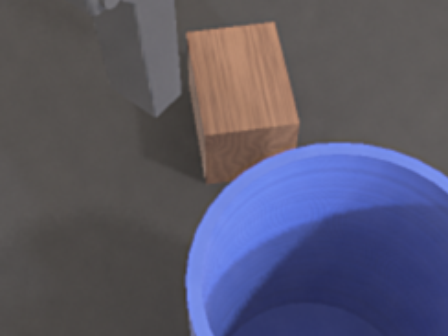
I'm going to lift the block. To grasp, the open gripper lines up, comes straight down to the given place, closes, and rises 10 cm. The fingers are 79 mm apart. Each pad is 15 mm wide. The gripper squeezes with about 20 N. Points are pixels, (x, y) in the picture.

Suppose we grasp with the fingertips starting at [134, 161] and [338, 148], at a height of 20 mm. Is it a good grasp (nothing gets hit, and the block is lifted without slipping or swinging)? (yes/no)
yes
